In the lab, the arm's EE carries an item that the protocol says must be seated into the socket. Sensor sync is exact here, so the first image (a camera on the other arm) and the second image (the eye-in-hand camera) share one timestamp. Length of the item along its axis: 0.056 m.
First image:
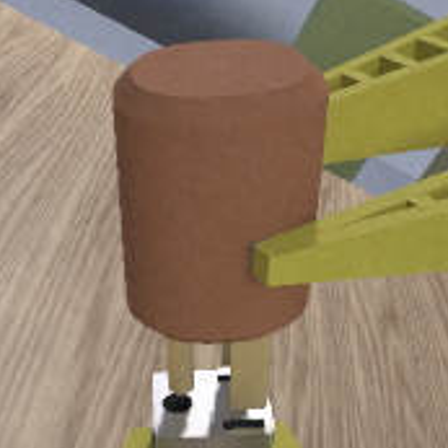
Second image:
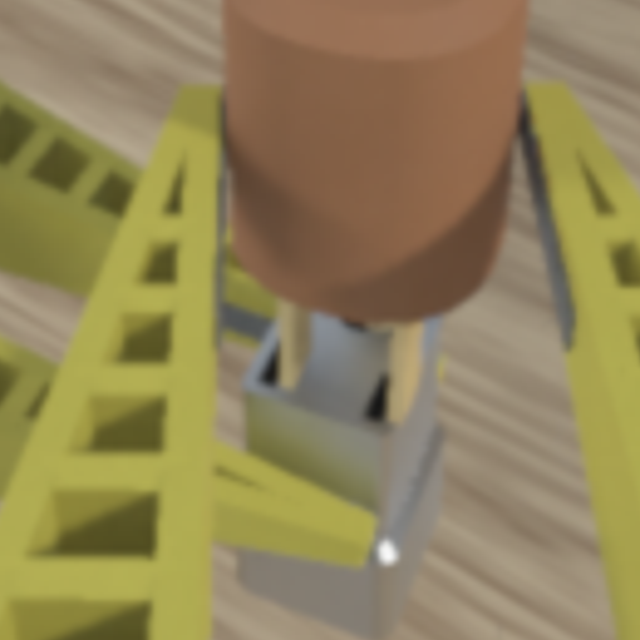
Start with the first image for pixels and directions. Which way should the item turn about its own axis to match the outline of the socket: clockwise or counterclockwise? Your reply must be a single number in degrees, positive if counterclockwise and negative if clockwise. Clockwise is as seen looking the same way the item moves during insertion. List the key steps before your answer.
Across its tip, its midline runs from (168, 389) to (260, 383)
Matched to the socket, that would run from (168, 388) to (260, 384)
So it's rolled about 1° counterclockwise
So: -1
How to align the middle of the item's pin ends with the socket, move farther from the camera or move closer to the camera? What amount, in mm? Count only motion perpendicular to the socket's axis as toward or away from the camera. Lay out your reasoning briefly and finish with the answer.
The first image: tip at (214, 386), socket at (210, 401)
The second image: tip at (364, 354), socket at (344, 348)
Let g be the gap along the axis, d the offset away from the first image's camera, and s the offset to the right in the first image
s ≈ 0.6 mm
In the first image it looks 2.7 mm out along the axis: 0.76 g + 0.65 d = 2.7
In the second image it looks 2.3 mm across the axis (right is positive): 0.91 d - 0.42 s = 2.3
Solving: g = 1.2 mm, d = 2.8 mm
So: 2.8 mm closer
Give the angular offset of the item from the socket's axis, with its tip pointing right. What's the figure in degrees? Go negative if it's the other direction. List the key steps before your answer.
Tip at (214, 386)
50 mm back along its center line: (217, 112)
If it were straight, that would be at (217, 112)
The difference has a component of 0.0 px right
At about 7.18 px/mm, that's 0.0 / 7.18 = 0.0 mm
Its back end leans asin(0.0 / 50) = 0° that way
So: 0
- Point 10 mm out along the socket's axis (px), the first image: (211, 356)
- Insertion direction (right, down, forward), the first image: [0.07, 0.78, 0.62]
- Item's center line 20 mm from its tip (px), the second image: (368, 224)
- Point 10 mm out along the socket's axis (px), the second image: (345, 286)
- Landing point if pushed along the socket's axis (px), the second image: (363, 360)
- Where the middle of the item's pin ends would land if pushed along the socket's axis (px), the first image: (214, 391)
